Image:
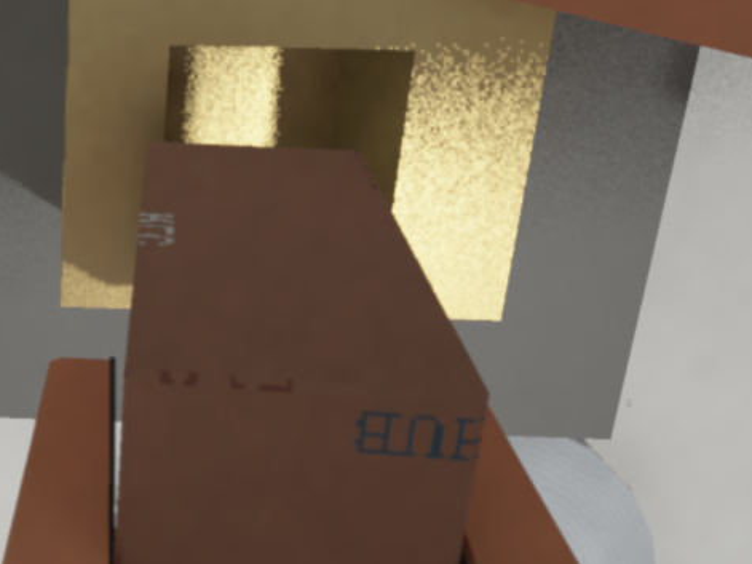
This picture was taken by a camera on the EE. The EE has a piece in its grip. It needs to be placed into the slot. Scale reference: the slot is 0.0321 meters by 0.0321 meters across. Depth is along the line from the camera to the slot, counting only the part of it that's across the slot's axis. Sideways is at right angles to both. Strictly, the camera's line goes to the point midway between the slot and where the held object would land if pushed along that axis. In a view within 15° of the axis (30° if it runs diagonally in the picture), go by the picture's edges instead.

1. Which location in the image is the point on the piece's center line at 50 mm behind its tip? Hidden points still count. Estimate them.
(269, 420)

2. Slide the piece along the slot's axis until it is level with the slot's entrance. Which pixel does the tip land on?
(231, 215)

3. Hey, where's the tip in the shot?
(242, 242)

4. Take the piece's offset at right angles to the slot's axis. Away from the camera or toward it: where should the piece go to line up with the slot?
Toward it

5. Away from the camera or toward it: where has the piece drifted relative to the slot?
Away from it

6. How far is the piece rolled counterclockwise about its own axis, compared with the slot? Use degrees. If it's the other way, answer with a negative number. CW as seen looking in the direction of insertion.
0

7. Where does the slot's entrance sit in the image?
(279, 165)

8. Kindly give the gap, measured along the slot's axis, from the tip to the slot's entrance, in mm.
11.2 mm

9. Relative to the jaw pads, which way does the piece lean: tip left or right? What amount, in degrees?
right, 3 deg

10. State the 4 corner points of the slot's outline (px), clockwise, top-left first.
(169, 45), (415, 50), (383, 278), (155, 271)

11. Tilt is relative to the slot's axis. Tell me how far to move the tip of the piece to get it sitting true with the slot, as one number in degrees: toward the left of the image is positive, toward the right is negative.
4°

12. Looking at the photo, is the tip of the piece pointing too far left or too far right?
It's pointing too far right.

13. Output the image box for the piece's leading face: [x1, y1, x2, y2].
[141, 145, 352, 336]

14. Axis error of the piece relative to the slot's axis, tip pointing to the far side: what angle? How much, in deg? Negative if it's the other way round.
3

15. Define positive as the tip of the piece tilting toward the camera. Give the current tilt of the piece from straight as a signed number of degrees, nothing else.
-3
